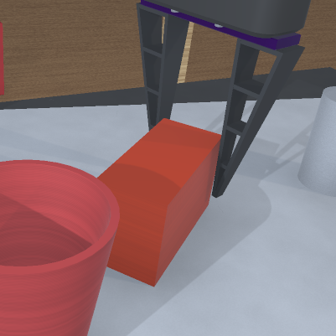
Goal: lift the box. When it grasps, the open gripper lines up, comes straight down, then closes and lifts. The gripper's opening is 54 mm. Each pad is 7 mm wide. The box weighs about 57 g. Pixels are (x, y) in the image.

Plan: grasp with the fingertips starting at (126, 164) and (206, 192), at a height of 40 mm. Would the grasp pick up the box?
Yes
